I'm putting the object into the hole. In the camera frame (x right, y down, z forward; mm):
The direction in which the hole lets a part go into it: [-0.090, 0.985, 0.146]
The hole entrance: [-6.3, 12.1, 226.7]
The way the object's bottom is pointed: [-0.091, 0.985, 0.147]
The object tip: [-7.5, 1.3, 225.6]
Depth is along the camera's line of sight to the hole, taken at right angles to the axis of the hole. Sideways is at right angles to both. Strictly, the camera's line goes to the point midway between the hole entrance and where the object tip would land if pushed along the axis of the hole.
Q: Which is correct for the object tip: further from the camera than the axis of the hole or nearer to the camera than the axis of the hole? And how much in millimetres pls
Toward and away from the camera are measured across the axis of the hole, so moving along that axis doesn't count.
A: 0.5 mm further
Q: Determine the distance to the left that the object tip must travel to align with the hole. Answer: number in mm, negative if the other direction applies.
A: -2.1
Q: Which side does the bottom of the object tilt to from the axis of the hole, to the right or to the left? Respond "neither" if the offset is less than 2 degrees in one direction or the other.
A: neither
